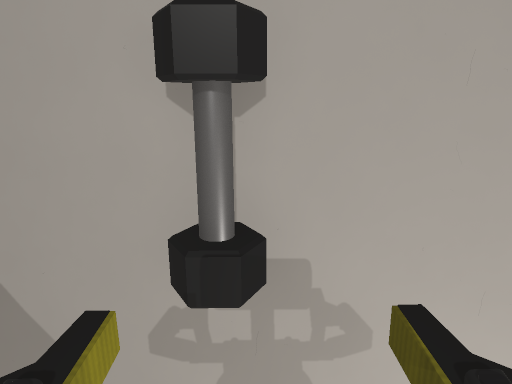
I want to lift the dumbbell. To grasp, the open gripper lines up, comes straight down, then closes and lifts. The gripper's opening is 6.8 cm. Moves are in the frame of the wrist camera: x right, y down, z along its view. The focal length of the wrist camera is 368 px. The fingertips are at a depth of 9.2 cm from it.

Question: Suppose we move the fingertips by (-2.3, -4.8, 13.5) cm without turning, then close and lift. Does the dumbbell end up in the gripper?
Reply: No.

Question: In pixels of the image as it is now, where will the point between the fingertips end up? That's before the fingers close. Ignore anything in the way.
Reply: (218, 168)

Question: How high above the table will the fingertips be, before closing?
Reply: 4.1 cm

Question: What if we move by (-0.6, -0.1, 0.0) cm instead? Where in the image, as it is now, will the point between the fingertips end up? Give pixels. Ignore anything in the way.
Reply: (229, 321)

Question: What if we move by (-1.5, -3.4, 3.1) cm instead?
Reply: (210, 191)

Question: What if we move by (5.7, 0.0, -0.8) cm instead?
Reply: (501, 340)

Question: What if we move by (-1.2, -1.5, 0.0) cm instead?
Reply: (206, 269)

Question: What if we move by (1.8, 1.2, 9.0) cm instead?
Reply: (292, 284)
